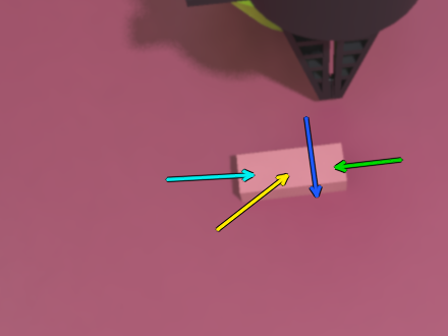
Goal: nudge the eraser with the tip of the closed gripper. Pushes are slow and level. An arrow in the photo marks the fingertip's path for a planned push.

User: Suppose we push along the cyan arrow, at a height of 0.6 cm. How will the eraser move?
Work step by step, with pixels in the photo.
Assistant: The push goes from (167, 179) to (252, 174).
In the photo, it goes mostly right.
The center of mass is at (291, 172).
The push's line passes through the center of mass.
Pushing right, through the center of mass, slides it with almost no turn.
Answer: It slides along with almost no turn.
